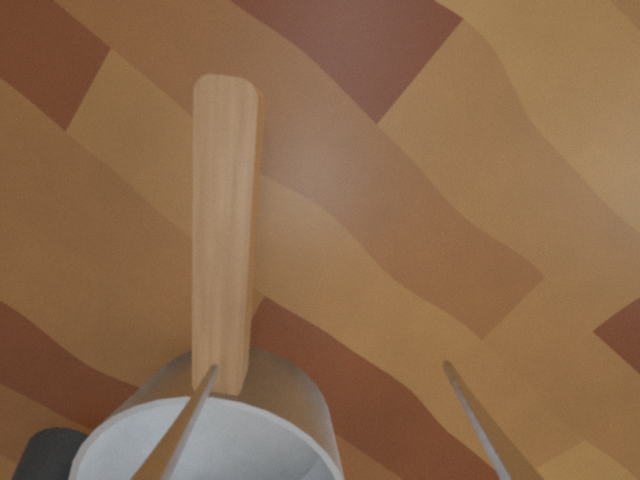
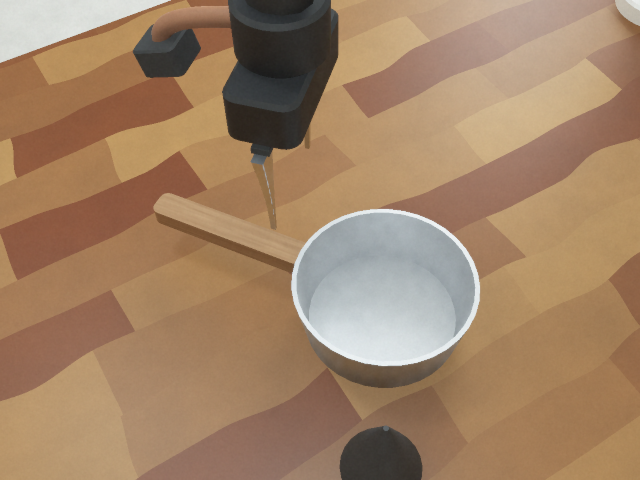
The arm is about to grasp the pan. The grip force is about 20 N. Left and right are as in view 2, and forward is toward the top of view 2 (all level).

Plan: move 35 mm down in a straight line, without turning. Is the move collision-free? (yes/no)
no
